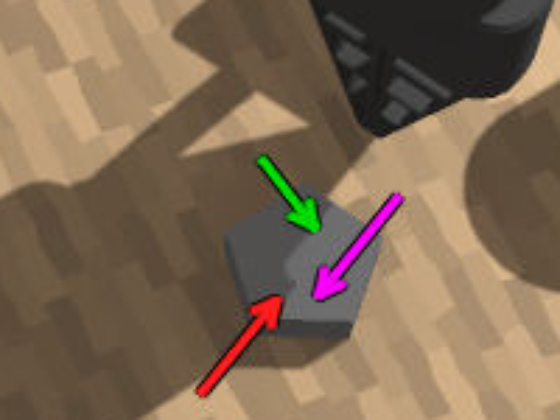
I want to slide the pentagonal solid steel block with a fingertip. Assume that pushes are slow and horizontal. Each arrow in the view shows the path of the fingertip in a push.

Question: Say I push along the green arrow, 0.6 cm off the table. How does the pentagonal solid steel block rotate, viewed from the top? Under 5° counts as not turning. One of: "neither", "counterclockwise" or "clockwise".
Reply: clockwise
